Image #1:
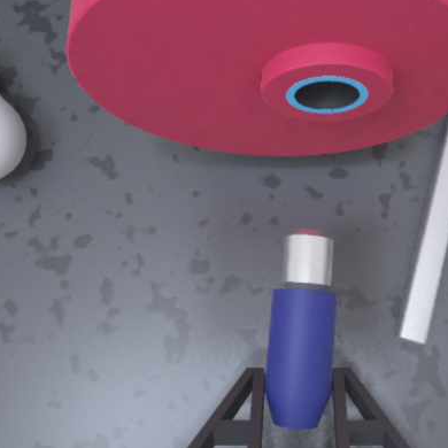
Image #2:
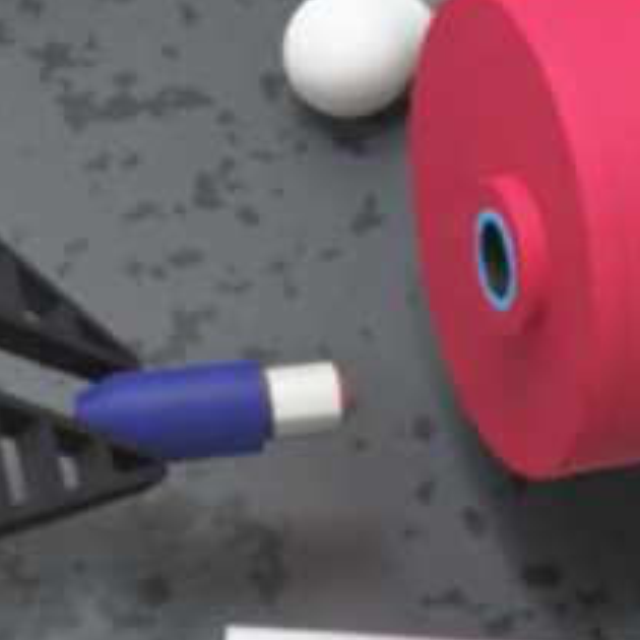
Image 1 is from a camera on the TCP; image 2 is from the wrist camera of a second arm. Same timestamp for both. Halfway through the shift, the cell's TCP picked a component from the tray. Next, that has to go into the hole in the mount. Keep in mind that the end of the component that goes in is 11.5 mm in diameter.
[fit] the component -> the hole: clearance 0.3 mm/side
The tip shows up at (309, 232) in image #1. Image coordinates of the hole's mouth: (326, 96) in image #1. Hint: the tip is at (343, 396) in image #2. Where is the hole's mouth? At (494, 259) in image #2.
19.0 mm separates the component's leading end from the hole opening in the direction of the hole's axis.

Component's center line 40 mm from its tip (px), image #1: (296, 411)
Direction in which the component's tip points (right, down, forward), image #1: [0.08, -0.97, 0.23]
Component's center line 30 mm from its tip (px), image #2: (157, 417)
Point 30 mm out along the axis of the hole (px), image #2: (301, 289)
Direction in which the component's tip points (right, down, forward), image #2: [0.98, -0.09, 0.15]
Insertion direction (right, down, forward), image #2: [0.97, -0.13, 0.22]
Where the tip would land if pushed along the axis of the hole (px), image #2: (455, 378)
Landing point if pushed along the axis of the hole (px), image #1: (309, 156)

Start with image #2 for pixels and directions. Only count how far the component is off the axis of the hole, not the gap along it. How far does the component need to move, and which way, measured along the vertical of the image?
17.1 mm toward the top

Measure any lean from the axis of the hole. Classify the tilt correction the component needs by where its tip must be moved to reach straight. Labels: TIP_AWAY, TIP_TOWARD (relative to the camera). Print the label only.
TIP_AWAY

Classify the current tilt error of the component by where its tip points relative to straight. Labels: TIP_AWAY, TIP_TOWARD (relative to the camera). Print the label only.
TIP_TOWARD

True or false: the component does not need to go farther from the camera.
True

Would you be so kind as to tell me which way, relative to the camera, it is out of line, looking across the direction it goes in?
Away from the camera

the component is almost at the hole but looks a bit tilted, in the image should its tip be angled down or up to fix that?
its tip should be angled up.

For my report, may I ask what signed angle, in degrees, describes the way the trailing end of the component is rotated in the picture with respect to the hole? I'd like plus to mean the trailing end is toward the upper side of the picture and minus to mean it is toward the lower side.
+3°

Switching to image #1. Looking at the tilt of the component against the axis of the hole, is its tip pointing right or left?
Right

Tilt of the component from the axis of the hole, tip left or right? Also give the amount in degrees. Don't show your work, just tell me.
Right, 5°

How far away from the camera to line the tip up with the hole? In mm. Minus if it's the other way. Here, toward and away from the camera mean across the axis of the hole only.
-32.7

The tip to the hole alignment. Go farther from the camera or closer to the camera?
Closer

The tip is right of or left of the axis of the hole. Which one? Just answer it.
Left

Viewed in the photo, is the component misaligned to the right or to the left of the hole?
Left

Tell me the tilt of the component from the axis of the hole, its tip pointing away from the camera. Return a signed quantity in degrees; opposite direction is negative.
-1
